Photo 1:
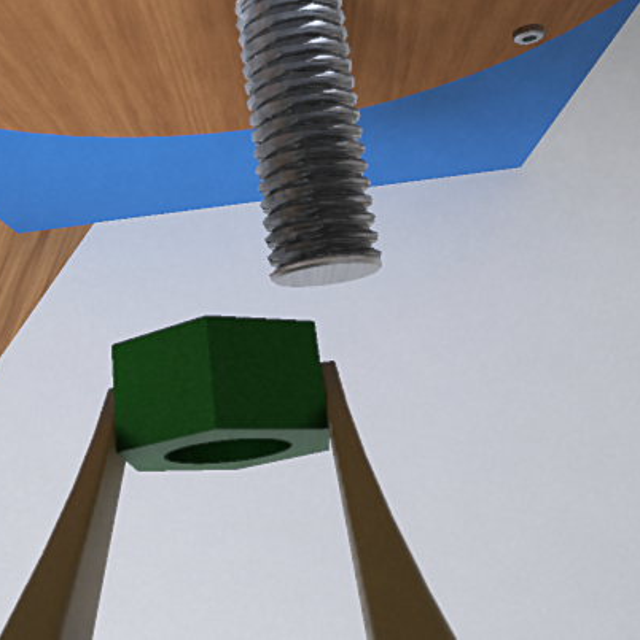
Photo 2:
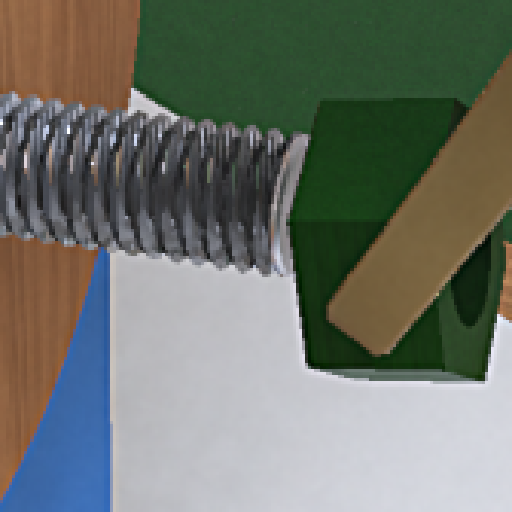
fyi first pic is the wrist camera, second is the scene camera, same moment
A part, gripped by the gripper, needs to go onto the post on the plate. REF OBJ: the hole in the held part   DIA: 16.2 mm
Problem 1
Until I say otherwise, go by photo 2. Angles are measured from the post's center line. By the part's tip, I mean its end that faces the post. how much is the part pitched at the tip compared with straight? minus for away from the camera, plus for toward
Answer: -4.0°
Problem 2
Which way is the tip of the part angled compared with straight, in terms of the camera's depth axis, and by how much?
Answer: Away from the camera, 4.0°
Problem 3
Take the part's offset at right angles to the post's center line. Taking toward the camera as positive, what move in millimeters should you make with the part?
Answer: -15.7 mm
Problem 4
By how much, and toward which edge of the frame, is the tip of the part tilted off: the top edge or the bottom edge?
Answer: 7.8° toward the bottom edge
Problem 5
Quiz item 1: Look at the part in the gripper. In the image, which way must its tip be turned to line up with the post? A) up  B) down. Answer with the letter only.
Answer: A
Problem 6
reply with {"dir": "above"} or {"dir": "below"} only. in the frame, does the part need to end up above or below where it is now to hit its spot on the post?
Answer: {"dir": "above"}
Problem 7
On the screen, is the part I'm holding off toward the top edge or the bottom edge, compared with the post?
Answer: bottom
